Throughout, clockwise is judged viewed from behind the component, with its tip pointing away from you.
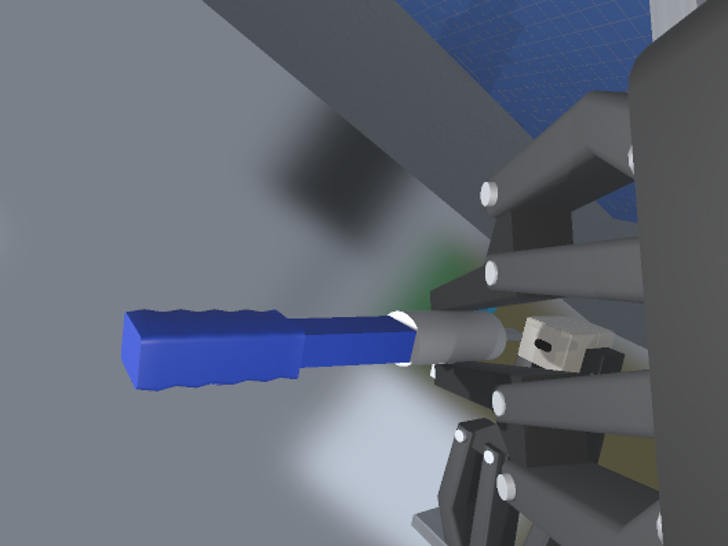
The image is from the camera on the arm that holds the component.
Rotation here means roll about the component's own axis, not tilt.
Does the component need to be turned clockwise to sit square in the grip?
No
